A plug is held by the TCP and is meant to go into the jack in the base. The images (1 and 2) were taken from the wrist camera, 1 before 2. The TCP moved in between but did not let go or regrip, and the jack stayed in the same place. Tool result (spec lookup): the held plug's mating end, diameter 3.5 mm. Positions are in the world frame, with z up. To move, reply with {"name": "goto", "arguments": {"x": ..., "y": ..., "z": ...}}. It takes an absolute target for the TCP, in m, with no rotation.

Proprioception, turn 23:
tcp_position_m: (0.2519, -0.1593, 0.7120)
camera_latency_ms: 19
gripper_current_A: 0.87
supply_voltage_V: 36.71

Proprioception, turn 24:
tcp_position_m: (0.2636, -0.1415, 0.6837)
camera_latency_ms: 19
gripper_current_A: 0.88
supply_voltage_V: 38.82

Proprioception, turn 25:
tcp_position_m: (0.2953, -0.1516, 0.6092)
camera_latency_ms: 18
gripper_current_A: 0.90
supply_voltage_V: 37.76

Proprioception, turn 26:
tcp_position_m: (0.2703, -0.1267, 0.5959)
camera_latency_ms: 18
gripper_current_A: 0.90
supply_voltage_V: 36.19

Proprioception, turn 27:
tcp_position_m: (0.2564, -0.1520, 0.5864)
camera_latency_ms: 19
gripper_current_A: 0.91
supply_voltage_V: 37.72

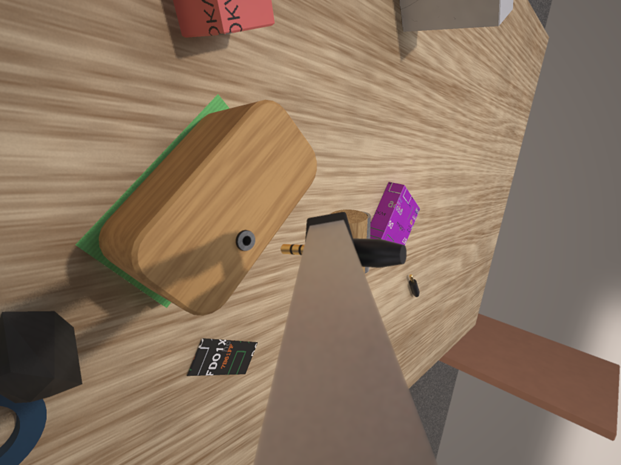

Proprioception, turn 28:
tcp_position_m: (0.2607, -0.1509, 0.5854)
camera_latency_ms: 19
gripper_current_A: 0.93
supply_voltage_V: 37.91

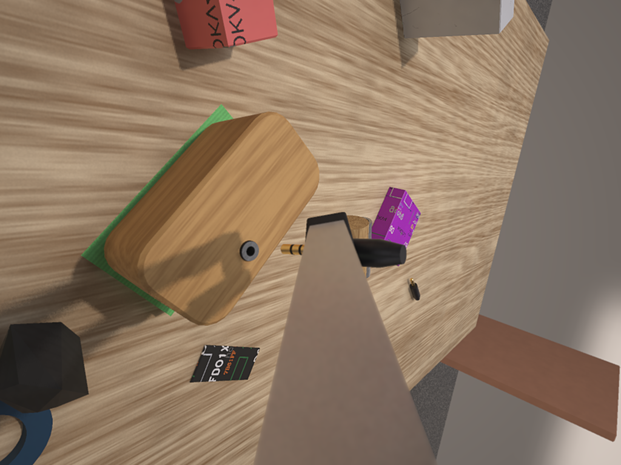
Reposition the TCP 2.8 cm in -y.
{"name": "goto", "arguments": {"x": 0.2607, "y": -0.1789, "z": 0.5854}}
